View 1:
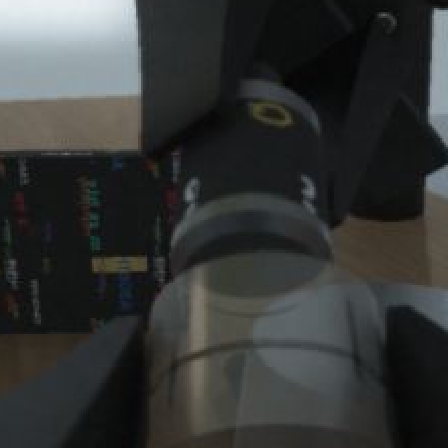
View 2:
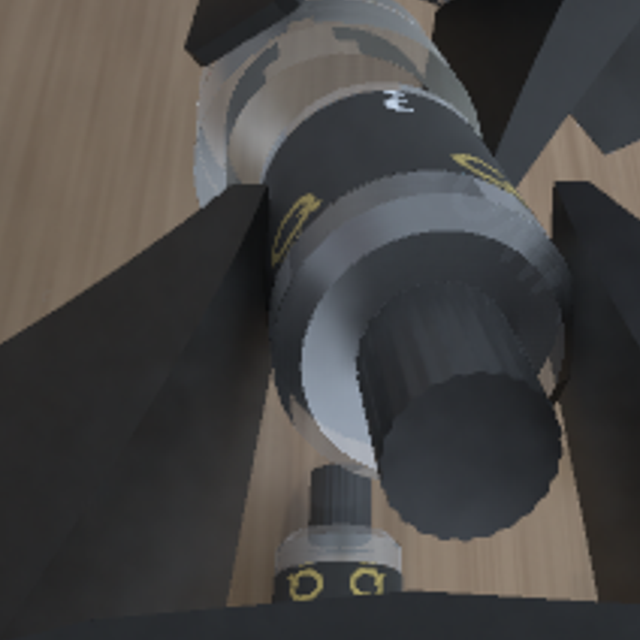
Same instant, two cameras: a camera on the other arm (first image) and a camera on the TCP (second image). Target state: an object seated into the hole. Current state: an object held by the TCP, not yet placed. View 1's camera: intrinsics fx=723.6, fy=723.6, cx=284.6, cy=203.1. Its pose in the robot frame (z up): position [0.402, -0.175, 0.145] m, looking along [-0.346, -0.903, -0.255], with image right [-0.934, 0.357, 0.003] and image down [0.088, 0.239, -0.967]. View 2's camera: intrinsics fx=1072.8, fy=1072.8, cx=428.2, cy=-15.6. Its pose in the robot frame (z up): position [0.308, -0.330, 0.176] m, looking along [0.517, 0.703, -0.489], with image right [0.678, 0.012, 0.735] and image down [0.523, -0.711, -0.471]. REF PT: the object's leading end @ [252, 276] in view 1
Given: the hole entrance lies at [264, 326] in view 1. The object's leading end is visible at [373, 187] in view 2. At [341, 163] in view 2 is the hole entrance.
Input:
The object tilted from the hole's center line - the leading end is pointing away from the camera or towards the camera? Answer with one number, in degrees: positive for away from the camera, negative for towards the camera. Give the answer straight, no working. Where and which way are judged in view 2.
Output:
1
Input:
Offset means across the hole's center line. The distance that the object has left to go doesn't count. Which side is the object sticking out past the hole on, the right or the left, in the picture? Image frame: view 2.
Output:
right
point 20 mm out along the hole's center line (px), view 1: [261, 220]
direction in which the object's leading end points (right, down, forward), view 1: [0.04, 0.72, -0.70]
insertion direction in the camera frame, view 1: [0.05, 0.71, -0.70]
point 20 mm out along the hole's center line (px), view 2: [365, 245]
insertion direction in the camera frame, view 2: [-0.18, -0.21, 0.96]
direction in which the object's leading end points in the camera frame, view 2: [-0.19, -0.19, 0.96]
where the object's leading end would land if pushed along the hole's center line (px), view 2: [364, 161]
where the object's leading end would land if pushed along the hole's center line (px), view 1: [252, 318]
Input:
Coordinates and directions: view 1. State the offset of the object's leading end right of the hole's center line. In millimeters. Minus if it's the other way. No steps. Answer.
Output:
-1.6
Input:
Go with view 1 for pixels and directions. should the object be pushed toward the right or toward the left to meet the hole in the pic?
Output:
toward the right
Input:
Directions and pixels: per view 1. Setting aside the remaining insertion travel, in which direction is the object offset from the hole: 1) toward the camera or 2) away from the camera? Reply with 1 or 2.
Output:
1
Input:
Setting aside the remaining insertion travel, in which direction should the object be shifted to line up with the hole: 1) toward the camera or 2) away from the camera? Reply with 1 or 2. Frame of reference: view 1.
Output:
2
